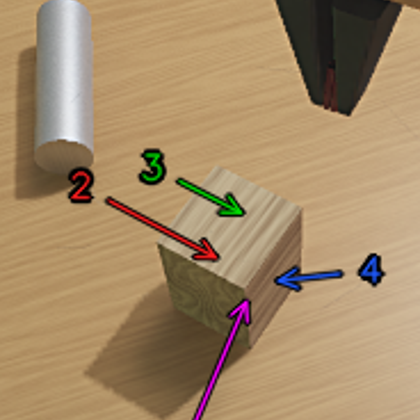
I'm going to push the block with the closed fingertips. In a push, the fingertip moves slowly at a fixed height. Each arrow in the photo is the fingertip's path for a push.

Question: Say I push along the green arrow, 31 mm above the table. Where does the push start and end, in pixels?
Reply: From [179, 181] to [240, 212]

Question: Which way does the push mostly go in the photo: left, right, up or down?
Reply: right

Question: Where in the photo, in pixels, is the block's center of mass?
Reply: [234, 260]

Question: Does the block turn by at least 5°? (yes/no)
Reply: yes
